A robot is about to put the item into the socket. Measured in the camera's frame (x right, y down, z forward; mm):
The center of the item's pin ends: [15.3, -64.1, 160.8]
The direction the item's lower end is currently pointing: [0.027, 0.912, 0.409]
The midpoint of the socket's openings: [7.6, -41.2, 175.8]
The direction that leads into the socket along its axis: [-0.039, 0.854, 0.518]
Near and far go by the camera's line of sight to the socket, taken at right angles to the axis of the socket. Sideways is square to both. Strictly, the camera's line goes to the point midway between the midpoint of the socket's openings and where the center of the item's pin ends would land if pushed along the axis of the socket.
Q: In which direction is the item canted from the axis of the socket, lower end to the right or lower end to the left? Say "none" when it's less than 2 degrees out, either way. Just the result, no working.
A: right
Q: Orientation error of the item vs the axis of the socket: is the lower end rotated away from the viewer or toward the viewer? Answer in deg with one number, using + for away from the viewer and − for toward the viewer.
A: -7
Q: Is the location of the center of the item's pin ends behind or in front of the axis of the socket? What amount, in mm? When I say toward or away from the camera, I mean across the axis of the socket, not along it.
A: in front, 0.5 mm
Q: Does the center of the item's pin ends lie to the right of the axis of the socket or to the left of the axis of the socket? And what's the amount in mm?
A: right, 6.6 mm
